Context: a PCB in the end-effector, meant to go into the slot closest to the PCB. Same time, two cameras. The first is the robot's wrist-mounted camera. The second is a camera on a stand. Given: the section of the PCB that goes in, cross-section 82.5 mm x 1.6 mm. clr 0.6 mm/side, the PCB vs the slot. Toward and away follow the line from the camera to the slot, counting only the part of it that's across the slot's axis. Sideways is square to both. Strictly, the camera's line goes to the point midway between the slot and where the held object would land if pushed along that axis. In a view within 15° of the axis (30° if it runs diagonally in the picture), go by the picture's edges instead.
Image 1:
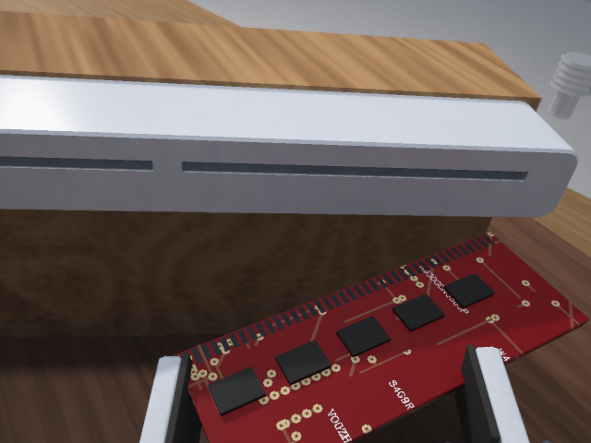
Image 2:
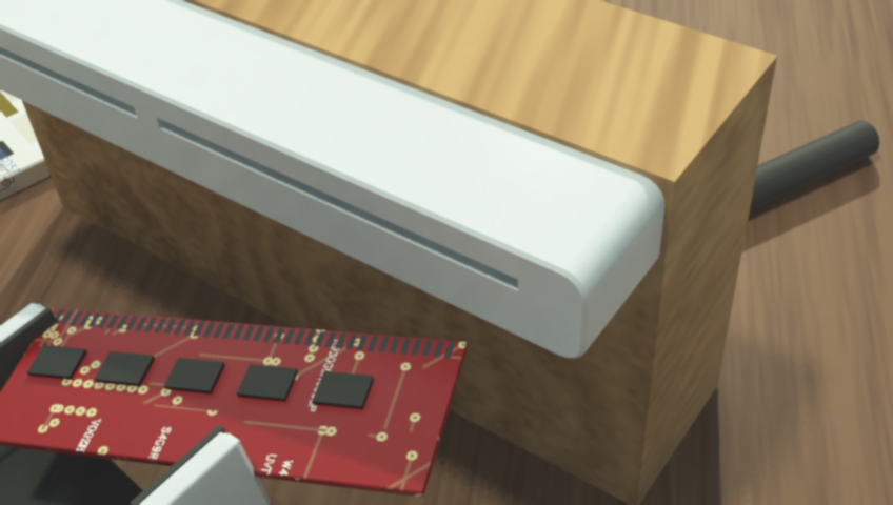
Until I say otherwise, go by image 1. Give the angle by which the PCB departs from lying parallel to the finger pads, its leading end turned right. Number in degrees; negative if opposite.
-28
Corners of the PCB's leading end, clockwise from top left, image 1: [183, 350], [484, 233], [482, 238], [183, 355]
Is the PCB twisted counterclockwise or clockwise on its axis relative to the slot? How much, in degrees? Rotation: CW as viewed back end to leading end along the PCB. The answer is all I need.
Counterclockwise, 6 degrees
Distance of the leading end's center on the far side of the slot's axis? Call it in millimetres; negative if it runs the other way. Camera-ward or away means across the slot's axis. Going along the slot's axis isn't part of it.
15
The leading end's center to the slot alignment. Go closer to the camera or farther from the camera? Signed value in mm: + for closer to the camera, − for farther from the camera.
15
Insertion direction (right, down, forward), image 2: [0.57, -0.60, 0.56]
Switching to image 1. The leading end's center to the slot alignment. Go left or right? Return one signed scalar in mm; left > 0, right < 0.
-11
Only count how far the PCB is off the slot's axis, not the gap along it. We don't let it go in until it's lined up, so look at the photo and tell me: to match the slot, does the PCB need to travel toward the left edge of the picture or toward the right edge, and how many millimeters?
Toward the right edge, 11 mm
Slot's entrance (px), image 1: [362, 171]
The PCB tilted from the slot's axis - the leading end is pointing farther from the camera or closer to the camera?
Closer
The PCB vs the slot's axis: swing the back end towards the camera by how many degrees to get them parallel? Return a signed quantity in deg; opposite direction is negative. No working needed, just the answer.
10
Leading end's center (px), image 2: [250, 326]
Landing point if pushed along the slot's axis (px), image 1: [335, 231]
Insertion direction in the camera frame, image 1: [-0.11, -0.62, 0.78]
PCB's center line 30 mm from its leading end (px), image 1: [433, 394]
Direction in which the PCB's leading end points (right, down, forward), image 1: [-0.46, -0.60, 0.66]
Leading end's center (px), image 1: [350, 287]
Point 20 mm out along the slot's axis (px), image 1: [382, 224]
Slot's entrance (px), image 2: [321, 196]
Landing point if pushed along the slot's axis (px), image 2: [319, 260]
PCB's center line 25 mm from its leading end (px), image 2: [198, 437]
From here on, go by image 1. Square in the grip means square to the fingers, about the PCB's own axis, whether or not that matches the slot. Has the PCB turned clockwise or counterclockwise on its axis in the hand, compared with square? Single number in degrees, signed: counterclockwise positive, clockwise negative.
-5
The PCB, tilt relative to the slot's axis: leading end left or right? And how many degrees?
Left, 19 degrees
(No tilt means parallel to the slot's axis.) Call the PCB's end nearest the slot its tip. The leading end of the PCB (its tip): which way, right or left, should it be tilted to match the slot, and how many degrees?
Right, 19°
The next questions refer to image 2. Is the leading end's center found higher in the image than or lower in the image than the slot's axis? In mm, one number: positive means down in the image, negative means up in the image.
8
